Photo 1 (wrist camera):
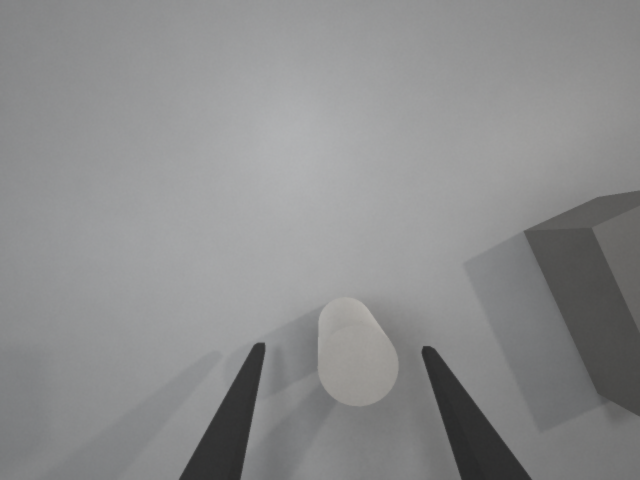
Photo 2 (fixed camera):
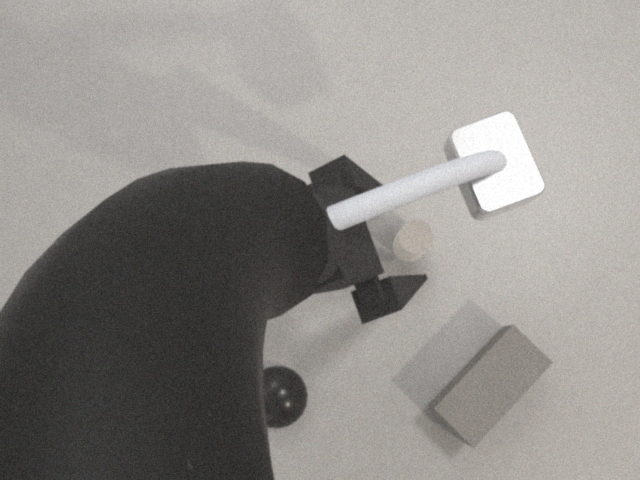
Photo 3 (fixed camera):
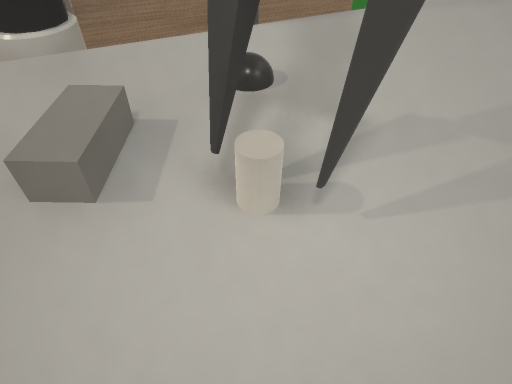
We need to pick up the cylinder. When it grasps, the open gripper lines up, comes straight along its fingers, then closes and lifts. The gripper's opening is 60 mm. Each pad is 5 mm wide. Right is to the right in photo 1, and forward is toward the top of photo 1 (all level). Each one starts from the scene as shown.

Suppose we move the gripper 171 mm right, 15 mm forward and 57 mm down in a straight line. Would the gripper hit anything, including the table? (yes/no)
yes

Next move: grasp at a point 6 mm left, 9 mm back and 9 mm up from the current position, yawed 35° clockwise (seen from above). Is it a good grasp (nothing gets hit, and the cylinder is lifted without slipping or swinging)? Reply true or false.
false

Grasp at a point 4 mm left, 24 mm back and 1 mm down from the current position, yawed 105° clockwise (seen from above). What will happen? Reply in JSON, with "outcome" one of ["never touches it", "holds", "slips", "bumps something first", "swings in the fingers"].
{"outcome": "bumps something first"}

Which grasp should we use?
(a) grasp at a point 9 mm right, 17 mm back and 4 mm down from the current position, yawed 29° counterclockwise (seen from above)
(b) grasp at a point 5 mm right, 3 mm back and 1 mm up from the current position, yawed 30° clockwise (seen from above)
(b)

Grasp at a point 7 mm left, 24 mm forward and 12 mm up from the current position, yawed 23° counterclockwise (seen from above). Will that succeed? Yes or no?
No

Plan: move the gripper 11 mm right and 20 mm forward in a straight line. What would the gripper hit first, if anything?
Nothing

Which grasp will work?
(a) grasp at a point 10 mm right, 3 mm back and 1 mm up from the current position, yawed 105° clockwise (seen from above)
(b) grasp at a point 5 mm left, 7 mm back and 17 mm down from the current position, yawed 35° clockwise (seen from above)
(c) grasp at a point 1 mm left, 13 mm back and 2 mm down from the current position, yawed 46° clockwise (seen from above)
(a)
